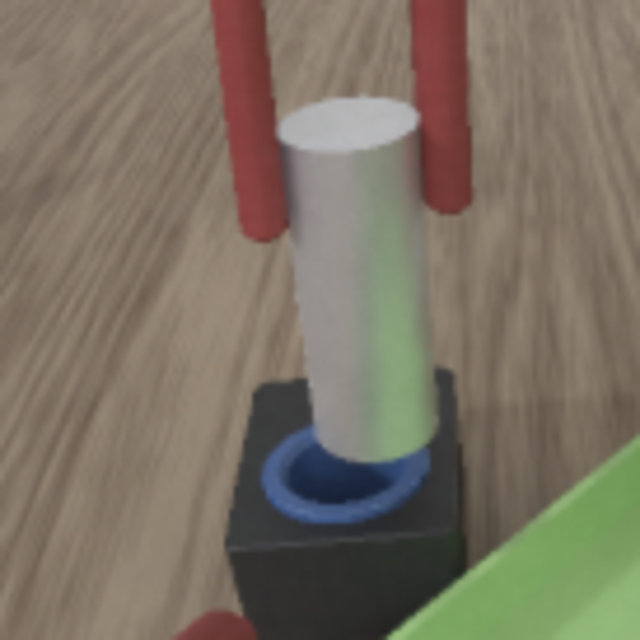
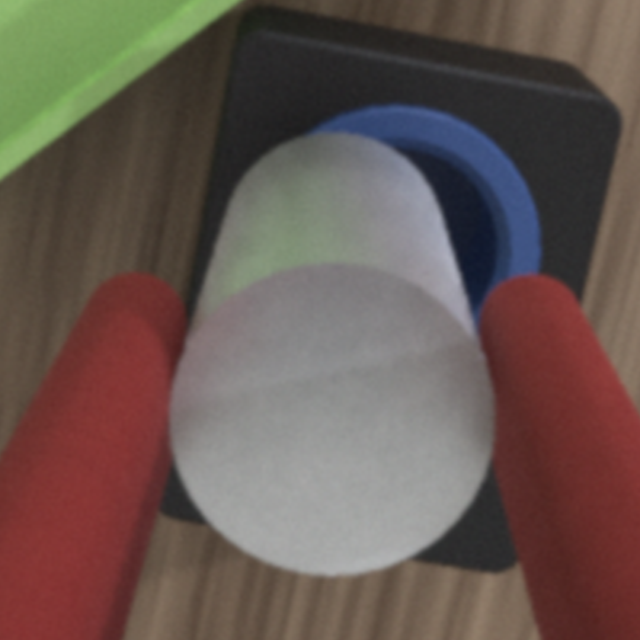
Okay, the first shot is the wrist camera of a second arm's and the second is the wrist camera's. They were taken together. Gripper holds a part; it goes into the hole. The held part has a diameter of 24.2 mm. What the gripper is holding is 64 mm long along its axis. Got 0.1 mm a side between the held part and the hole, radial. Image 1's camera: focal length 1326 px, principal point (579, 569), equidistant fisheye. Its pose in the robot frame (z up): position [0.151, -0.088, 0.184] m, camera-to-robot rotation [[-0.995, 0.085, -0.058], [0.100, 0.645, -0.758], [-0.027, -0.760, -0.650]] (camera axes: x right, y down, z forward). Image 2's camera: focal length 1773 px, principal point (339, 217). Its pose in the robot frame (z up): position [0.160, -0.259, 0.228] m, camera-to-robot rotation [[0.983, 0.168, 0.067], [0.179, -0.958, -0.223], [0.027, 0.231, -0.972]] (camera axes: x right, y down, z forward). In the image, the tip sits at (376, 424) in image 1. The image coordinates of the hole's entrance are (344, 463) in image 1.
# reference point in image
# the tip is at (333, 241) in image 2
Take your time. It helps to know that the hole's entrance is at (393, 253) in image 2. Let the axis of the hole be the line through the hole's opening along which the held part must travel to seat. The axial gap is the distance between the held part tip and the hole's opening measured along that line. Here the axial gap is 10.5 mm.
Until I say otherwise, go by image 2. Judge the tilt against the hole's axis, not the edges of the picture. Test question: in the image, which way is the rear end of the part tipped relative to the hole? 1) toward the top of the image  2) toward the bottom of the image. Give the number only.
1

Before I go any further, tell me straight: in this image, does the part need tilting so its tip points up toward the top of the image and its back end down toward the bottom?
Yes

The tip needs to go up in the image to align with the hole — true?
no

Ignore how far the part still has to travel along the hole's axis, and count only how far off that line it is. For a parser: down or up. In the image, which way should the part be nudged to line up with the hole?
down

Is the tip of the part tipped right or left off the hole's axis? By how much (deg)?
right, 1°

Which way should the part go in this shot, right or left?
It should go right.

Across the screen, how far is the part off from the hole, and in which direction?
7.3 mm to the left

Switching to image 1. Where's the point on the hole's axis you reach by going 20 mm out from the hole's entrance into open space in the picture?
(331, 379)

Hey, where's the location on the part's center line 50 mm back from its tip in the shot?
(354, 195)

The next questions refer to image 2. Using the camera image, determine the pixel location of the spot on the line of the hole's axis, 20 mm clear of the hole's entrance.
(404, 301)

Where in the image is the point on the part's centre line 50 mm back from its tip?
(332, 369)

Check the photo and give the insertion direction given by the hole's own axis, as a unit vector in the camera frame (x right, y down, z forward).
[-0.03, -0.23, 0.97]

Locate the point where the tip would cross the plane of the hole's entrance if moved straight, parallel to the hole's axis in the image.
(331, 219)

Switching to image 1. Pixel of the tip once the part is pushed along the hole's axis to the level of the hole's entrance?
(382, 467)

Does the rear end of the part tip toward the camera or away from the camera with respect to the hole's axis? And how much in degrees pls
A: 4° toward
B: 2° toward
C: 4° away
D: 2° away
B

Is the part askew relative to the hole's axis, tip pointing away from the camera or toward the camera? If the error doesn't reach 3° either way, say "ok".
ok

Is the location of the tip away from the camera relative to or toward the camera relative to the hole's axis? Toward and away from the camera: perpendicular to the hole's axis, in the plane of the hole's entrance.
toward
